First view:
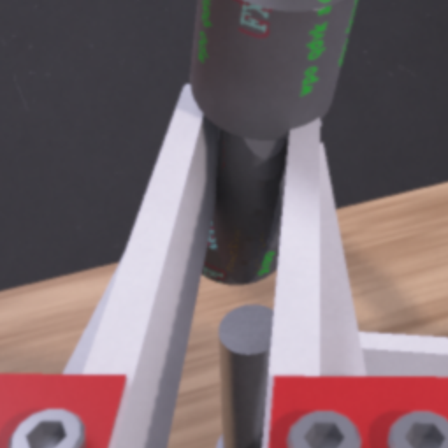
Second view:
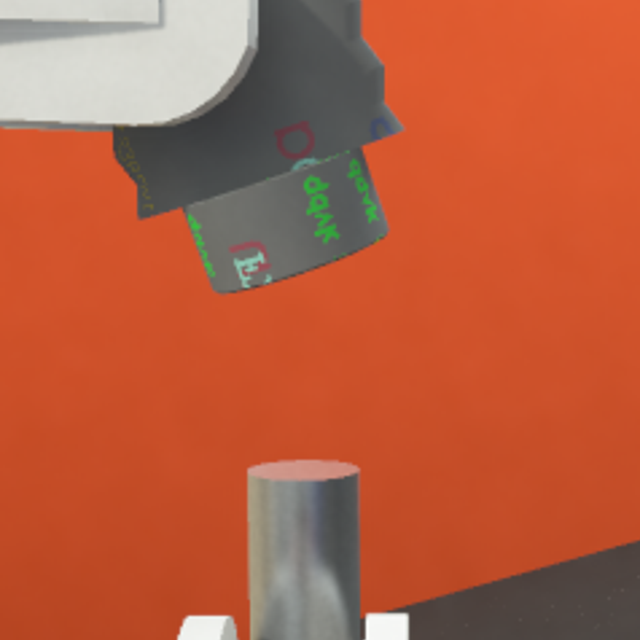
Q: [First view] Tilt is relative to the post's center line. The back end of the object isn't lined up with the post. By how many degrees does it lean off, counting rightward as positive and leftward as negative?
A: +7°
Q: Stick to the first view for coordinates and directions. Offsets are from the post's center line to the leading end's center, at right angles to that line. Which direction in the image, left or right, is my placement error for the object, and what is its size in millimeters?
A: Left, 2 mm
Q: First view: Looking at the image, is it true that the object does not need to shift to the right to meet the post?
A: No
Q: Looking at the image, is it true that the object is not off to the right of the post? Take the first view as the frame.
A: Yes
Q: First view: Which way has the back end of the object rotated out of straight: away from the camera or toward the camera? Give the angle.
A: Toward the camera, 18°
